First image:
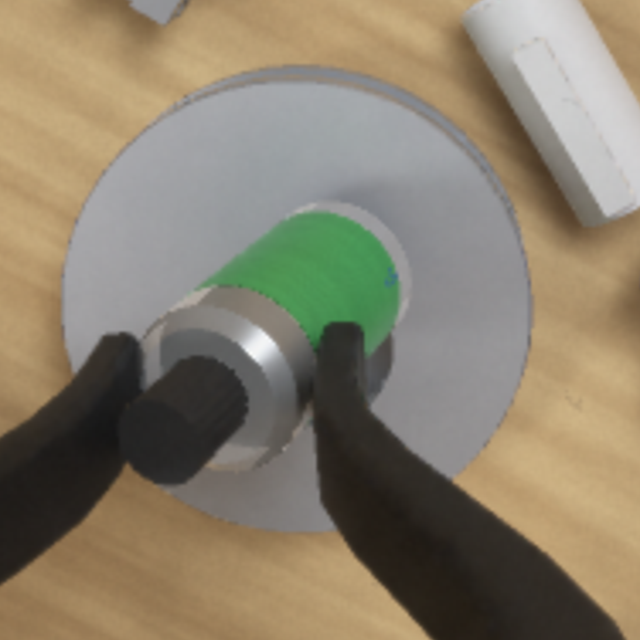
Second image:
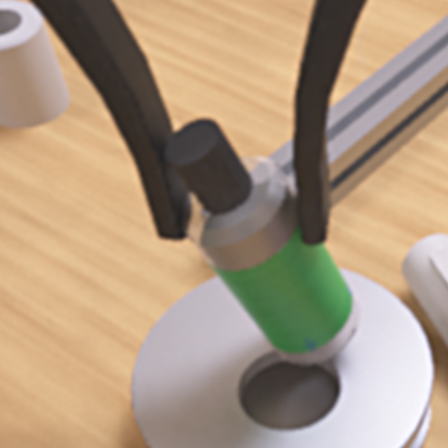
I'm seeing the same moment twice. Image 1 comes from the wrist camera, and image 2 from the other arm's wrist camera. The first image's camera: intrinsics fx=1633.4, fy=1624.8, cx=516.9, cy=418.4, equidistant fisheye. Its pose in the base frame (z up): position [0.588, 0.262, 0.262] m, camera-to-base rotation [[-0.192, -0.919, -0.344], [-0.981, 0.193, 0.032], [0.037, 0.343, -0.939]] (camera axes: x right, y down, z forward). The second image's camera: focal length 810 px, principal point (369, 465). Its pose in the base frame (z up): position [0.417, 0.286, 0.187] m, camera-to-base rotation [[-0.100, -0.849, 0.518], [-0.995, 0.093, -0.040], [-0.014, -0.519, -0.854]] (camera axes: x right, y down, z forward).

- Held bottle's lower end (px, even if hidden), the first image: (343, 269)
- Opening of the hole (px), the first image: (312, 349)
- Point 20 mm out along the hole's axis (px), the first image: (299, 397)
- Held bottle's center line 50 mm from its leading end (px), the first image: (174, 427)
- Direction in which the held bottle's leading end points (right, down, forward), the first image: [0.27, -0.42, 0.86]
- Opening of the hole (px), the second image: (289, 387)
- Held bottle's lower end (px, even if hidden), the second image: (318, 329)
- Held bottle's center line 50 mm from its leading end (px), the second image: (204, 158)
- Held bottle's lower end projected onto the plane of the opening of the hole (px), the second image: (320, 343)
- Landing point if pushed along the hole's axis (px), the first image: (345, 260)
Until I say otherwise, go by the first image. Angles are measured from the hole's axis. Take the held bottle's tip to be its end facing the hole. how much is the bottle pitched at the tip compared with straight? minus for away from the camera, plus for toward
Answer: +11°
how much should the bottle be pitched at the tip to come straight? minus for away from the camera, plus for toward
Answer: -11°
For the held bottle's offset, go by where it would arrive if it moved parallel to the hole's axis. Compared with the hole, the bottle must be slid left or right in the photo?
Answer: Left
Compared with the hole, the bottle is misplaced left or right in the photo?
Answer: Right
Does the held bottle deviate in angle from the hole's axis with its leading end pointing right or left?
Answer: Right
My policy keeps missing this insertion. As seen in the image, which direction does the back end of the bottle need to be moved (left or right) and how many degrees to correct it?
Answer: Right, 16 degrees
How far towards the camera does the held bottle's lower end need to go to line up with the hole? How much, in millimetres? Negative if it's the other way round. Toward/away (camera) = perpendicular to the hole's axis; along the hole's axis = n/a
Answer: -13.7
